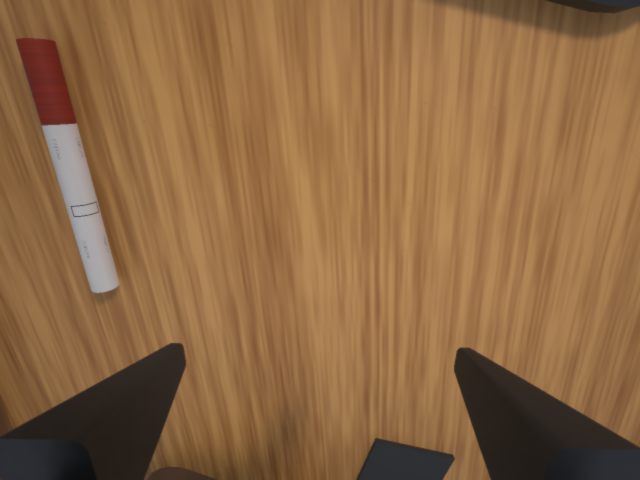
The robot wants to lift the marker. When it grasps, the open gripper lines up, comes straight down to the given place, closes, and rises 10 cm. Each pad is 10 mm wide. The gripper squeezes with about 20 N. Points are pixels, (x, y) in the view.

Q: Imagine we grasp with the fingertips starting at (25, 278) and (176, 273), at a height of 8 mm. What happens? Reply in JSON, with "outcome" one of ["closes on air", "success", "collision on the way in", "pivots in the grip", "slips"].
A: {"outcome": "success"}

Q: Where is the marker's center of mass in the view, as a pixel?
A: (74, 178)
